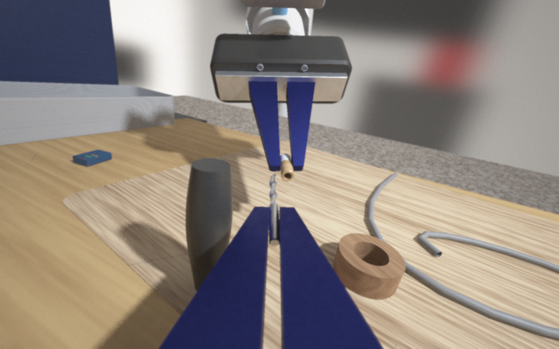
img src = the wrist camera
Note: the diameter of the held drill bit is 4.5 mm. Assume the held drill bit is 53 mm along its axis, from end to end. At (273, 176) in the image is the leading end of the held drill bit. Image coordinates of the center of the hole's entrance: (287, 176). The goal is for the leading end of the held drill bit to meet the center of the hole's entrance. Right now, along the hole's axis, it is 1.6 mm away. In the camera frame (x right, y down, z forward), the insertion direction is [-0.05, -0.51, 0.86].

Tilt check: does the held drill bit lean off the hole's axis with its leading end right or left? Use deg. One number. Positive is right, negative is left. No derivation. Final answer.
+1
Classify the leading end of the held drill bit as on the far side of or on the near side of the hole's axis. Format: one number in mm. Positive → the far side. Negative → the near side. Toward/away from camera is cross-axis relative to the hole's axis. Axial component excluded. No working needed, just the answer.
-2.0
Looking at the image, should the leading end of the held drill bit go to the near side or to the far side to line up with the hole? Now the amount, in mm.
Far side, 2.0 mm
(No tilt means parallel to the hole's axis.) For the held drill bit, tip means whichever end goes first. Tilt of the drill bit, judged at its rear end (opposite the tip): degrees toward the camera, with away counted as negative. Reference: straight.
2°
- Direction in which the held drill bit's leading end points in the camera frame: [-0.03, -0.49, 0.87]
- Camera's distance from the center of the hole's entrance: 14.5 cm
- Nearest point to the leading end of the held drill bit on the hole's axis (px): (287, 177)
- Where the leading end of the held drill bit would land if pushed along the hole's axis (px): (273, 175)
